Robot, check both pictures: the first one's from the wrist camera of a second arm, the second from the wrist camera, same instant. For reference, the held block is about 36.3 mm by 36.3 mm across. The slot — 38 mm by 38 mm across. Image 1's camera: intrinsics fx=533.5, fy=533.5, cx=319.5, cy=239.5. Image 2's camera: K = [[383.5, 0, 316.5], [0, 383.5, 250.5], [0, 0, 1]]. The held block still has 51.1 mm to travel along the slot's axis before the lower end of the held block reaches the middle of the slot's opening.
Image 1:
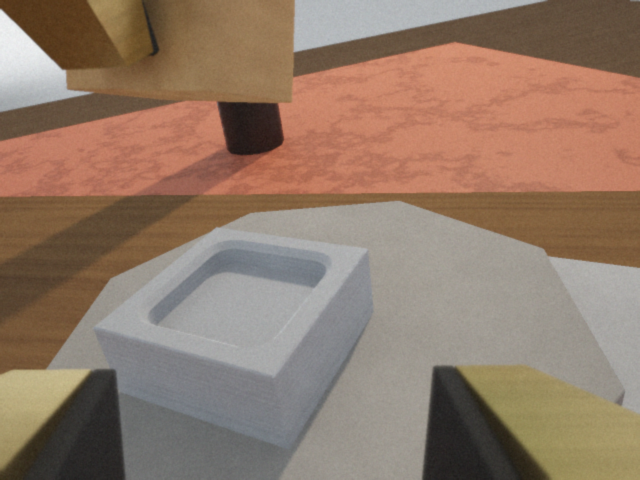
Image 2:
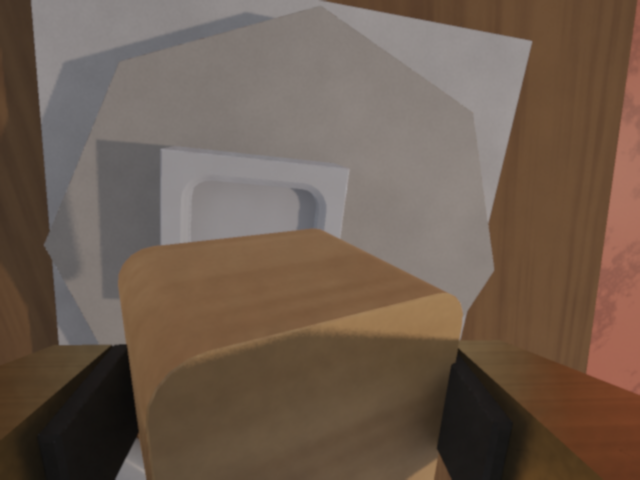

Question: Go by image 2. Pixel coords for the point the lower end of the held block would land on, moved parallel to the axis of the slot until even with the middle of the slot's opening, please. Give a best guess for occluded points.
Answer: (244, 250)
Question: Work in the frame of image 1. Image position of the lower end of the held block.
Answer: (187, 96)
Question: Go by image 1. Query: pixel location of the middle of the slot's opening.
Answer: (238, 285)
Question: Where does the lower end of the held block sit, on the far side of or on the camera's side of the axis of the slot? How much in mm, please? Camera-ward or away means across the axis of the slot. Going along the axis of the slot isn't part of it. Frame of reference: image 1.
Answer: camera's side, 2.3 mm
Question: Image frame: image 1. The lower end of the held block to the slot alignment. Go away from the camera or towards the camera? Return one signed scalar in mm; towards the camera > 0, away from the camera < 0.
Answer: -2.3
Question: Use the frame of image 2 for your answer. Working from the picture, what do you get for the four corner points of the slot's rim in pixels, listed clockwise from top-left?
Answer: (188, 179), (322, 191), (308, 308), (186, 304)
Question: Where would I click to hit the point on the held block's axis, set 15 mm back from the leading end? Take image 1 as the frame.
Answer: (186, 22)
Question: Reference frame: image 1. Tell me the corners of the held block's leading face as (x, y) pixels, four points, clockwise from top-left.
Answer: (54, 88), (212, 91), (299, 103), (171, 100)
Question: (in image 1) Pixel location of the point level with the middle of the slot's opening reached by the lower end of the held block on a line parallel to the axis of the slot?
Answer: (235, 290)
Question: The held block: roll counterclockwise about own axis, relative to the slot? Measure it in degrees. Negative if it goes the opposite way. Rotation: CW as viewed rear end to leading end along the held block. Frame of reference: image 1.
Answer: 4.8
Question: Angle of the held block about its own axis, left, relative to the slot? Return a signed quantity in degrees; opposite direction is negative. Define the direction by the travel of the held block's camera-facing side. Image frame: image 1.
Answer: -4.8
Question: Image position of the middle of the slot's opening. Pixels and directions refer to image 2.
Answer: (253, 249)
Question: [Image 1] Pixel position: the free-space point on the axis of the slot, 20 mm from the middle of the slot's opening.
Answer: (222, 218)
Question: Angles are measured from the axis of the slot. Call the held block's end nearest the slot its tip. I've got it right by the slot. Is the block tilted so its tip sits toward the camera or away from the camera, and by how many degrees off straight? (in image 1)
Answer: Tip toward the camera, 15.2°
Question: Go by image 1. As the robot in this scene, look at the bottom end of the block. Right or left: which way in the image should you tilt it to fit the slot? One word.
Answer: right
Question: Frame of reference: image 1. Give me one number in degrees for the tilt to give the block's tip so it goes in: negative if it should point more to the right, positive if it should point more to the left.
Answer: -13.4°
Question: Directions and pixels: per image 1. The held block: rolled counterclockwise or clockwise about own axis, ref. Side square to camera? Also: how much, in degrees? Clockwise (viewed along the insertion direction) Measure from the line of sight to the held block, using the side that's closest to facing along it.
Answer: clockwise, 35.7 degrees
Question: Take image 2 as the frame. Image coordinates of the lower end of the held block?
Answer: (243, 335)
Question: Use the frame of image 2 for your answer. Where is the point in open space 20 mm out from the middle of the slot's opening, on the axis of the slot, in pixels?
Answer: (254, 271)
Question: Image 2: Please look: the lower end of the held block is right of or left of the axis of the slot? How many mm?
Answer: left, 2.5 mm
